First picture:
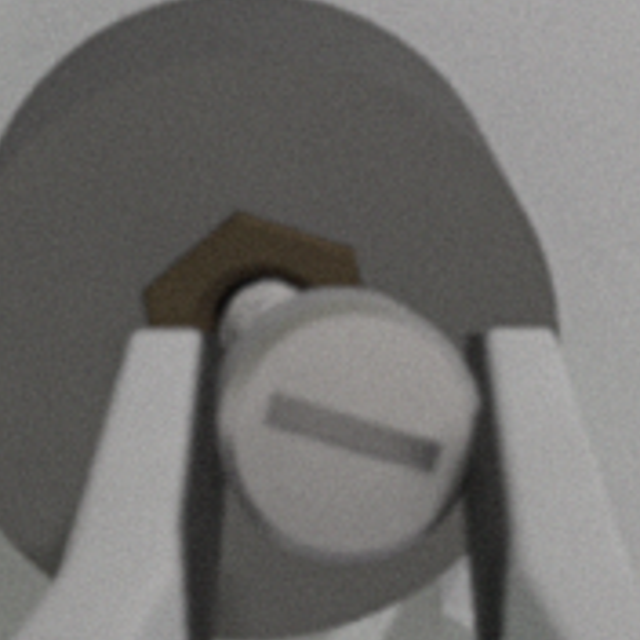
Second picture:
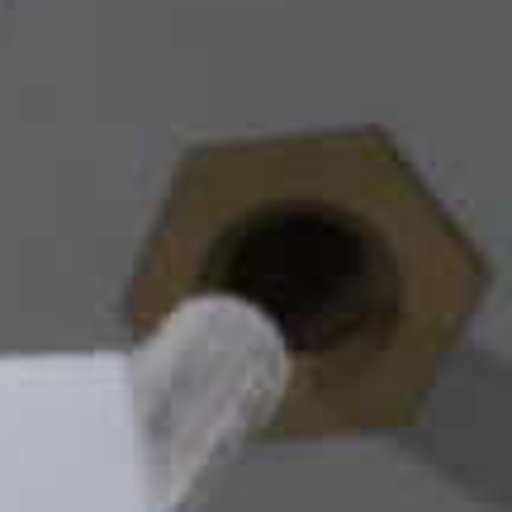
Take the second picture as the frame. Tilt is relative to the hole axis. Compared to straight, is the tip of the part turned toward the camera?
No
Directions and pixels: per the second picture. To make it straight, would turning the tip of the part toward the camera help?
Yes
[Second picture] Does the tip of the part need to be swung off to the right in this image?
No.
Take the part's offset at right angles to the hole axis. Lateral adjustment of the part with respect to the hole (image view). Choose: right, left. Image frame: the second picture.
Right
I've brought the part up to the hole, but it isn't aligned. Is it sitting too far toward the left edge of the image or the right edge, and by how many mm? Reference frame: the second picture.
The left edge, 4.6 mm
